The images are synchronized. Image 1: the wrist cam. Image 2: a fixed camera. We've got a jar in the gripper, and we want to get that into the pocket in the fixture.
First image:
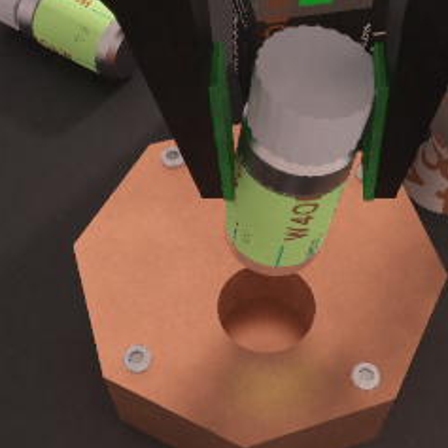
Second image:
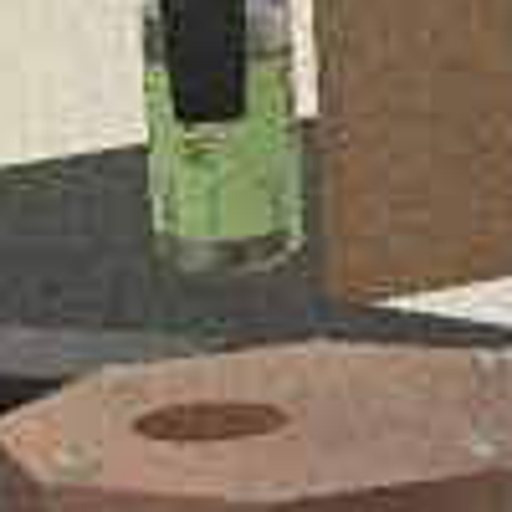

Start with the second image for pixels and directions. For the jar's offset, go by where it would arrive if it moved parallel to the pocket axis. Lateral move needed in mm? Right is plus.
-4.6 mm
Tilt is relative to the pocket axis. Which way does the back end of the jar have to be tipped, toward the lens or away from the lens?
Away from the lens
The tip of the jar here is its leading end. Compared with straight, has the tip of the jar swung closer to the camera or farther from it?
farther
